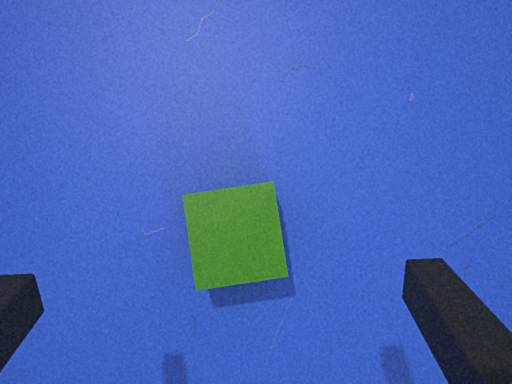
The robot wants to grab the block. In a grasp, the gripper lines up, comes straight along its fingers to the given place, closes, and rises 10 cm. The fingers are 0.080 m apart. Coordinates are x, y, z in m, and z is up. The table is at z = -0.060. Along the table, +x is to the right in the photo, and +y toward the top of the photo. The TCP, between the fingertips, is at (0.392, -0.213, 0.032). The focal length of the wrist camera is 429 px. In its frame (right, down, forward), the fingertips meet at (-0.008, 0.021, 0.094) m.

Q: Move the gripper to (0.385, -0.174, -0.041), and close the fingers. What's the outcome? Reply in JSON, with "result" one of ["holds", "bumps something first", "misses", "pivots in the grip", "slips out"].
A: {"result": "misses"}
